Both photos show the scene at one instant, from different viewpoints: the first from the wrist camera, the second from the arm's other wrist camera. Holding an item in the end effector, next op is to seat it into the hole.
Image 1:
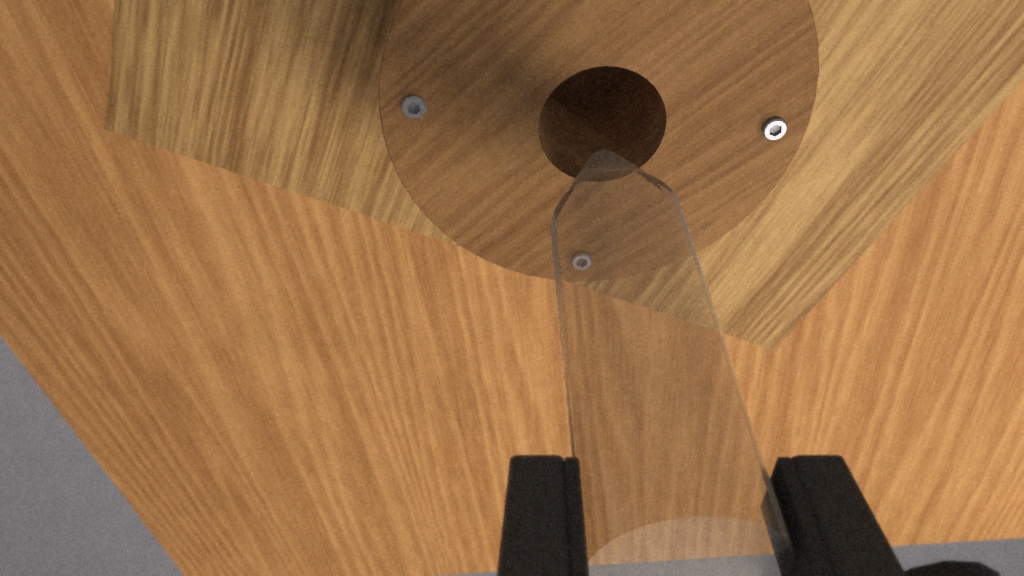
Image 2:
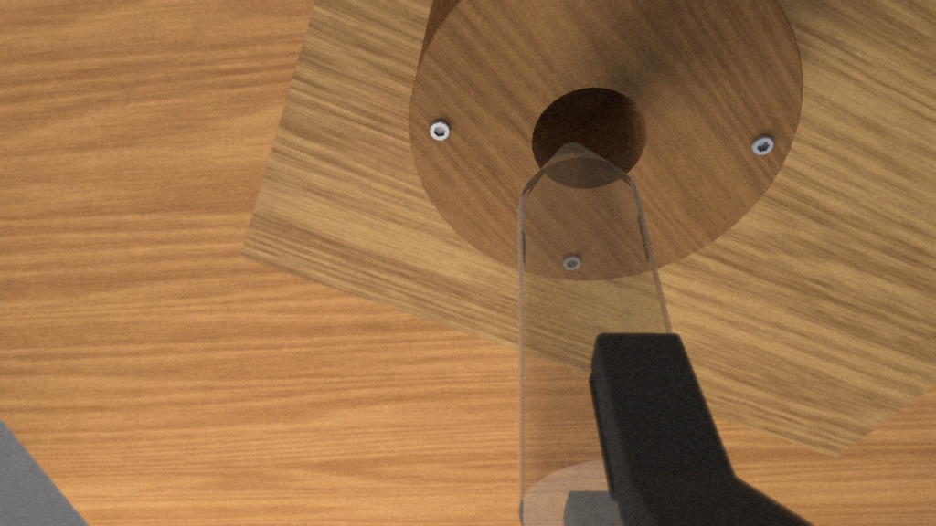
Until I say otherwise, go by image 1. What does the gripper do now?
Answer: Shift the item 1.3 mm right and 4.7 mm closer to the camera. Then guide it straight in.

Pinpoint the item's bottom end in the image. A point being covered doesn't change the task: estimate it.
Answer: [603, 162]

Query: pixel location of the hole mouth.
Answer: [602, 127]

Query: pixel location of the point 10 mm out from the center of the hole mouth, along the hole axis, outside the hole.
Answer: [606, 149]

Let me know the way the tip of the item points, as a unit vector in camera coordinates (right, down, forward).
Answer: [-0.02, -0.66, 0.75]

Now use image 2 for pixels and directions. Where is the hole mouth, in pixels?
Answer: [588, 140]

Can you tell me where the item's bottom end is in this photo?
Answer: [571, 154]

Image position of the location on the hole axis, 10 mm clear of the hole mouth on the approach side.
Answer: [593, 161]

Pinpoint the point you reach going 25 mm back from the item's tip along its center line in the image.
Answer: [579, 214]

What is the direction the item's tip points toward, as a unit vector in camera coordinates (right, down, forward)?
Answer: [0.06, -0.64, 0.77]

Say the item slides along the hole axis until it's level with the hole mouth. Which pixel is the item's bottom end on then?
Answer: [569, 140]

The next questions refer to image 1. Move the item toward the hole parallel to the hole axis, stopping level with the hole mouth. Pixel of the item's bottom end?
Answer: [600, 146]

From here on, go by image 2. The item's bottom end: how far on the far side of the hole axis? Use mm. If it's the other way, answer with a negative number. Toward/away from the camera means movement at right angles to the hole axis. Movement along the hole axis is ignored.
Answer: -1.4
